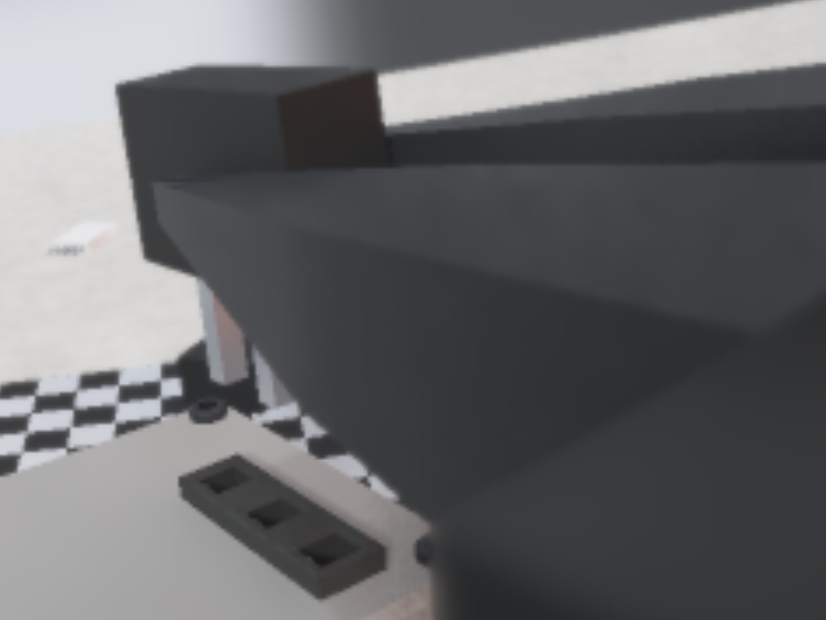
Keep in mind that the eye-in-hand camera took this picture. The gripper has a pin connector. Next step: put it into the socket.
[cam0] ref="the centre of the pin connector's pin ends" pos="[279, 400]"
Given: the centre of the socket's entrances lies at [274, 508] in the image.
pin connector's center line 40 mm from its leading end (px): [233, 78]
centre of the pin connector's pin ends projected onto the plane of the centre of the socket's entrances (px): [291, 506]
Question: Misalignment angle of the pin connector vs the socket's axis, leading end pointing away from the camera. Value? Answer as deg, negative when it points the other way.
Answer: -3
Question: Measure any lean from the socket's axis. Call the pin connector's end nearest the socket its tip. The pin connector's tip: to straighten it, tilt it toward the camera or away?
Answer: Away, by 3°.
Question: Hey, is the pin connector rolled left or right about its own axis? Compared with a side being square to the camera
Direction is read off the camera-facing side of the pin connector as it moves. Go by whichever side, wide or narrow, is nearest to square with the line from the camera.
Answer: right
